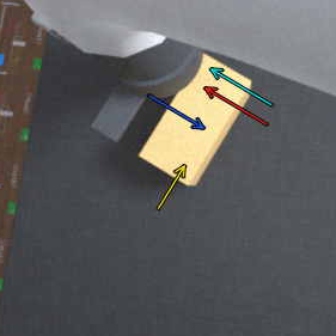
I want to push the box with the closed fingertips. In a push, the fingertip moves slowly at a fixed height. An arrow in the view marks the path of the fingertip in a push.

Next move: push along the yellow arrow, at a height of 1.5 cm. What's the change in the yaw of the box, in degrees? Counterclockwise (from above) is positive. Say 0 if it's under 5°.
0
